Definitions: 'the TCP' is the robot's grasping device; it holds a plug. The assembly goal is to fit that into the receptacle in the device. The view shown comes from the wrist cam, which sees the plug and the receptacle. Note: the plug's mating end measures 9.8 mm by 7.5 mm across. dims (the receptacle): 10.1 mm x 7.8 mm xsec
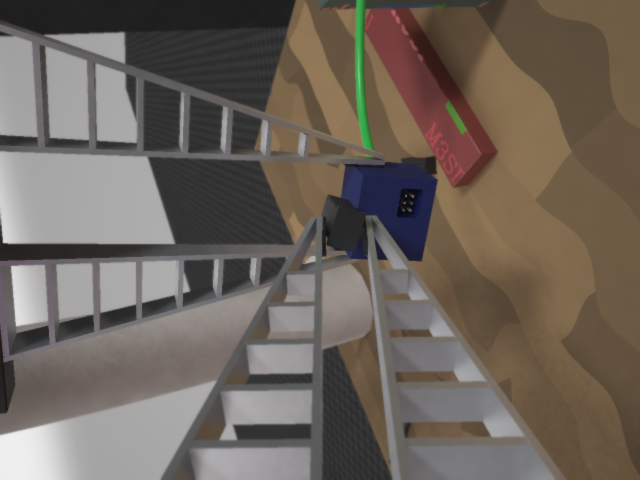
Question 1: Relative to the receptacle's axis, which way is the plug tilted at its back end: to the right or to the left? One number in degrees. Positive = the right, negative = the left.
-5
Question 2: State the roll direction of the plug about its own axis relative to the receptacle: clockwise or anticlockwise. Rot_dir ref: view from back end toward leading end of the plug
clockwise
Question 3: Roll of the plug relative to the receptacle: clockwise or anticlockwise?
clockwise
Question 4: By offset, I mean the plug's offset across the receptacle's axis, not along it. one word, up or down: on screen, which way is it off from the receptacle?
down
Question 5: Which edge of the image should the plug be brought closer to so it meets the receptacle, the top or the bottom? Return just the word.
top
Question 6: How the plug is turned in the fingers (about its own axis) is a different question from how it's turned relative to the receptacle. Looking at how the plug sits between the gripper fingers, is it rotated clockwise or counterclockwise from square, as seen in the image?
Clockwise
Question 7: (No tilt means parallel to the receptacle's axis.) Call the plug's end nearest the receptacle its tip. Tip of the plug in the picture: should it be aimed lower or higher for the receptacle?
higher
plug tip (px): (334, 211)
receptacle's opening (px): (410, 203)
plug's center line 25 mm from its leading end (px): (345, 228)
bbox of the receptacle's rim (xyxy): [396, 188, 423, 218]
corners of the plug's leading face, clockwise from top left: (327, 193), (349, 199), (341, 228), (318, 222)
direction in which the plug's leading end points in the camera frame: [-0.10, -0.24, 0.97]
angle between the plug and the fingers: 20°
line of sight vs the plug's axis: 13°
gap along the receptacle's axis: 1 mm
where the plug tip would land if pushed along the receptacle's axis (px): (333, 210)
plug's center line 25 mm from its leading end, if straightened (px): (353, 239)
